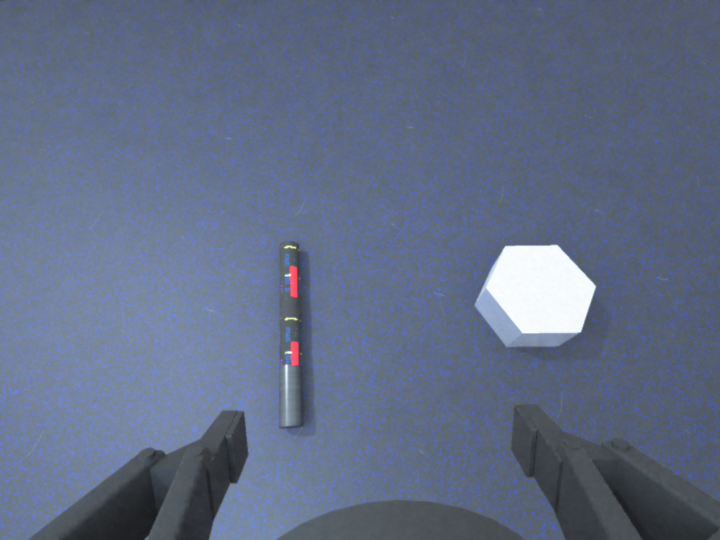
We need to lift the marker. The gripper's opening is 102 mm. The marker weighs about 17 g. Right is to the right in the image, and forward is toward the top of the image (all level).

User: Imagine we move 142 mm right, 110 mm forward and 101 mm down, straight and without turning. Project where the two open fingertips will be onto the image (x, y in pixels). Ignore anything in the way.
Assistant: (496, 281) and (635, 278)

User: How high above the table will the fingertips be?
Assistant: 26 mm

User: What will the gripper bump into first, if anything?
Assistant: The hexagonal solid steel block
